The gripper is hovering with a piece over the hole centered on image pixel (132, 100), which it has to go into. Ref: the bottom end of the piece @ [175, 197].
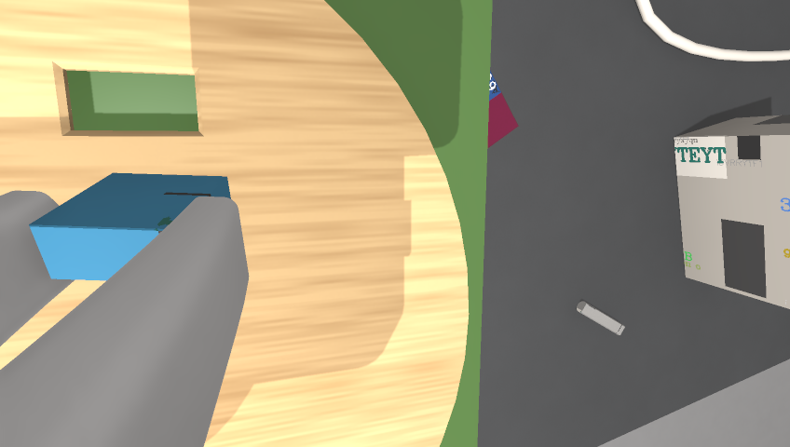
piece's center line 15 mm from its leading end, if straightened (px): [159, 207]

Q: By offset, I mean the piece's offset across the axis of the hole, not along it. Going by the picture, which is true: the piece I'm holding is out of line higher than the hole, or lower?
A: lower

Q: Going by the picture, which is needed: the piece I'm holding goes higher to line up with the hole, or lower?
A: higher

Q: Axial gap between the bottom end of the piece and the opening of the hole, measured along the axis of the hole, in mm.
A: Hard to tell when looking along the axis: probably 6 to 18 mm. A side view would help.

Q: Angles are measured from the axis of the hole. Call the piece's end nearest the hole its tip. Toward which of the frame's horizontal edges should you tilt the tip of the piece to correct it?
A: Toward the bottom edge
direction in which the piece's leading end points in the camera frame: [0.02, -0.47, 0.88]
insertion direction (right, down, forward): [-0.29, -0.17, 0.94]
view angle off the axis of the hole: 14 deg
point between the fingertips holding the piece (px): [135, 237]
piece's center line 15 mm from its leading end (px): [133, 235]
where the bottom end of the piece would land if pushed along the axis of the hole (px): [185, 191]

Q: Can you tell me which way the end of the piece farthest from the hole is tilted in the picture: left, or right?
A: Left

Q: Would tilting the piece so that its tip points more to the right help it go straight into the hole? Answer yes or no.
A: no
